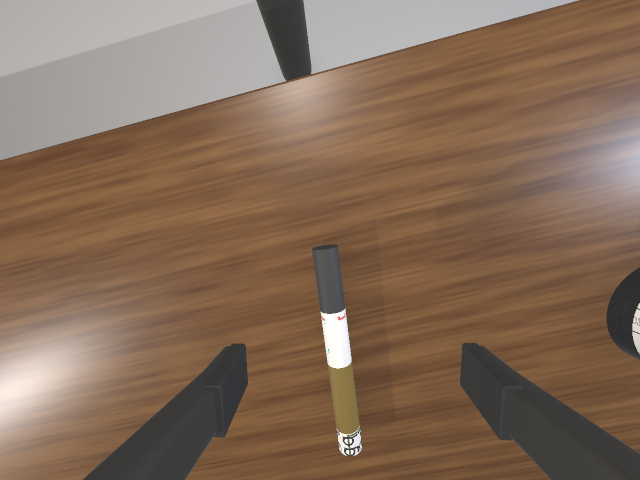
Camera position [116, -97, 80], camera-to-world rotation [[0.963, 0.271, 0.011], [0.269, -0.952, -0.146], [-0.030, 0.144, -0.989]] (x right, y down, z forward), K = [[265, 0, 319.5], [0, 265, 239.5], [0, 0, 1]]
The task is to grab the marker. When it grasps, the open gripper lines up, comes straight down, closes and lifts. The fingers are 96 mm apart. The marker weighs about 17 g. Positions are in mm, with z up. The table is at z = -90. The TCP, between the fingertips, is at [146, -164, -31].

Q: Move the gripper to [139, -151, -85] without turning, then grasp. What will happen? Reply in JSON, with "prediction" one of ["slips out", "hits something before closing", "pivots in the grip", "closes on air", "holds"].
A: {"prediction": "holds"}
